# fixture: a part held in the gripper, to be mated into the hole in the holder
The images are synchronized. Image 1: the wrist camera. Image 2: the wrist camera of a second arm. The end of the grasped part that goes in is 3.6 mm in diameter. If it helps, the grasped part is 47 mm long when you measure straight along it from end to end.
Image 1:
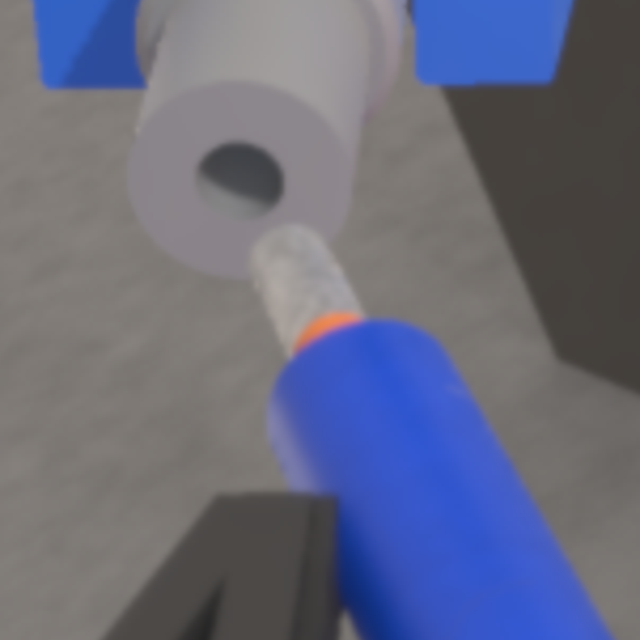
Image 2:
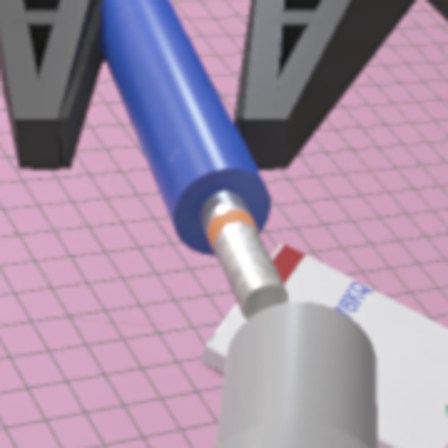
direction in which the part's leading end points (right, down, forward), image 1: [-0.31, -0.40, 0.86]
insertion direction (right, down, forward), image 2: [0.00, 0.35, -0.94]
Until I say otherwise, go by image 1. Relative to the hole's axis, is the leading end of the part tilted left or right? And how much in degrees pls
left, 17.5°
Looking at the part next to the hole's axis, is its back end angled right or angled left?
right
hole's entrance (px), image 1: (239, 181)
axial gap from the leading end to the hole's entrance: 7.1 mm
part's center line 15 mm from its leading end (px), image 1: (377, 434)
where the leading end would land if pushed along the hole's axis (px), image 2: (260, 366)
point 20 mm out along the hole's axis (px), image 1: (190, 423)
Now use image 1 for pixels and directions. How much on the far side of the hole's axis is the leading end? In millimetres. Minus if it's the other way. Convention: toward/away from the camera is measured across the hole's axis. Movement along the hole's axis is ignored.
-0.6
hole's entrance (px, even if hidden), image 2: (301, 365)
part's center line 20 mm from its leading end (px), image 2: (201, 166)
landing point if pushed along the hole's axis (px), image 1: (300, 181)
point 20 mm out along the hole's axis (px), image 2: (310, 210)
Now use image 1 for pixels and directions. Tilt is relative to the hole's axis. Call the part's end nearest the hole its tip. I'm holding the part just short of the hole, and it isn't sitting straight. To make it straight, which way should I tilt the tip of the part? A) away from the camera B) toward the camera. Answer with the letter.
B
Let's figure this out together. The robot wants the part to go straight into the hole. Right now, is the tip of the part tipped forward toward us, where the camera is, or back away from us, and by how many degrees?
Back away from us, 5.2 degrees.
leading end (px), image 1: (287, 259)
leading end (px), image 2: (265, 305)
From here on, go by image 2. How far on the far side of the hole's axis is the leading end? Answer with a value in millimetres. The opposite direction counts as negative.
0.3
